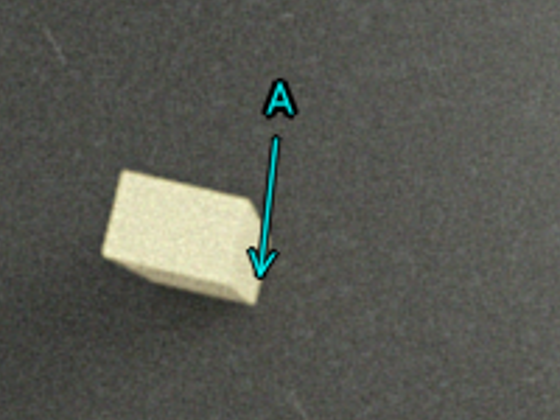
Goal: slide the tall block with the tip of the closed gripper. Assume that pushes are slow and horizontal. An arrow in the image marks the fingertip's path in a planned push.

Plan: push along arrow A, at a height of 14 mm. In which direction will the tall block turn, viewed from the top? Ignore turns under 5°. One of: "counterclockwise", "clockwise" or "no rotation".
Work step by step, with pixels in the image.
The push goes from (276, 138) to (260, 274).
In the image, it goes mostly down.
The center of mass is at (196, 246). Projected to the push's height, it's at (208, 256).
The push's line passes right of the center of mass.
Pushing down, right of the center of mass, turns it clockwise.
Answer: clockwise
